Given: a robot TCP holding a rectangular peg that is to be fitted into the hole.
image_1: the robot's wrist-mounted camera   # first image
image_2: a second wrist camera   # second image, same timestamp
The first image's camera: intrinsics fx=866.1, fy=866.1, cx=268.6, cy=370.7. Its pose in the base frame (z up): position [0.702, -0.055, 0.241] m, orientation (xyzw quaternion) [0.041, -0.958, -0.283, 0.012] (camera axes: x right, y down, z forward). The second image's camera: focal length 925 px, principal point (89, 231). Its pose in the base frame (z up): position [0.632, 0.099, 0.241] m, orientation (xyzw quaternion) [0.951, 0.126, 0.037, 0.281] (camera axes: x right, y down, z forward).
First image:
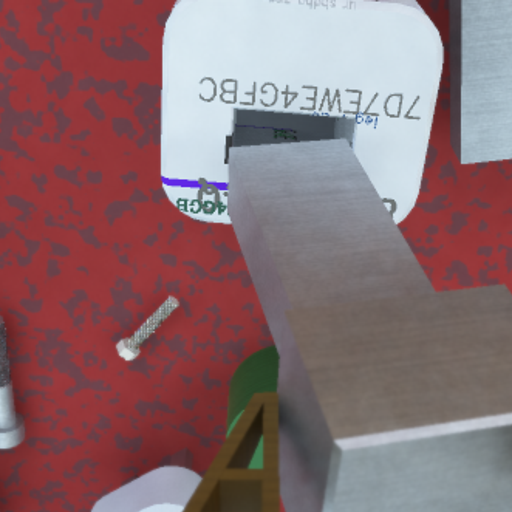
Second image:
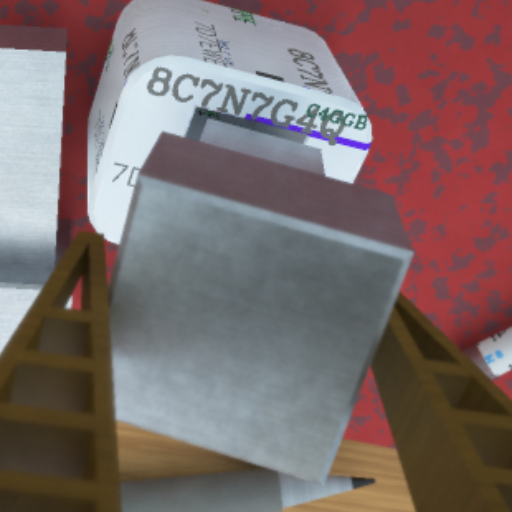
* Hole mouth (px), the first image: (291, 152)
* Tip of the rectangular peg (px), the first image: (285, 175)
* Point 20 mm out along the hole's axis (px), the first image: (293, 184)
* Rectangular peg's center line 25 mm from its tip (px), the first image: (317, 242)
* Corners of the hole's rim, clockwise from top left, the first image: (233, 109), (356, 119), (345, 193), (229, 184)
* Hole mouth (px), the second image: (239, 153)
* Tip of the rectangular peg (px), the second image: (253, 166)
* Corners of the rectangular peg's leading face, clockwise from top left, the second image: (207, 118), (320, 149), (298, 215), (189, 184)
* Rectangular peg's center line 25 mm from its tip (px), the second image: (250, 198)
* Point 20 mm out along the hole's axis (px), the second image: (252, 198)
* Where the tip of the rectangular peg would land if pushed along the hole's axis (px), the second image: (247, 147)
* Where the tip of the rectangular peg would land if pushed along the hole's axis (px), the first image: (285, 160)
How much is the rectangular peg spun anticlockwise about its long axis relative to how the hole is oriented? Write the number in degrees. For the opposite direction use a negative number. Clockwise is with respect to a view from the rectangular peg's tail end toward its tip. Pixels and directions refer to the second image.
3.3
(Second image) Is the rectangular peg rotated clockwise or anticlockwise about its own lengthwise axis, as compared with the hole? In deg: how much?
3.3° anticlockwise
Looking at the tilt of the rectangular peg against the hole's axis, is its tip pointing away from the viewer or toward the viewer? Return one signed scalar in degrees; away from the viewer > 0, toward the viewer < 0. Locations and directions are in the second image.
17.1
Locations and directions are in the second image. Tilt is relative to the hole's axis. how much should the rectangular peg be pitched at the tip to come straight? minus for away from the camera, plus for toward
+17.1°
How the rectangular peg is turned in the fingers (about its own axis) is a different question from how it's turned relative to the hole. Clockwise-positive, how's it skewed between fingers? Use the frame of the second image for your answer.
+3.0°
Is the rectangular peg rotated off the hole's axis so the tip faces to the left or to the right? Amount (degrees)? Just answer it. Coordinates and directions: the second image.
5.9° right
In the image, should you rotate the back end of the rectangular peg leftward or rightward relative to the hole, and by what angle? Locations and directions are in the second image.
Rightward, 5.9°
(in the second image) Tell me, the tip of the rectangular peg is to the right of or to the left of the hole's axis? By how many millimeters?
2.2 mm right
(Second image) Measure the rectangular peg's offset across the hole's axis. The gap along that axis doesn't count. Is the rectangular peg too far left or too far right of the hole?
right
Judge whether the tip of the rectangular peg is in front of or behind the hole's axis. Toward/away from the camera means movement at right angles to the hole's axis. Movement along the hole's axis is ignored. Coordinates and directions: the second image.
In front
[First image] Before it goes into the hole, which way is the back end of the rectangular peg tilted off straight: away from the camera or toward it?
The back end is tilted 12.9° away from the camera.
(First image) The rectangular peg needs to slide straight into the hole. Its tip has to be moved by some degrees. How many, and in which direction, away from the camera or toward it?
12.9 degrees, away from the camera.
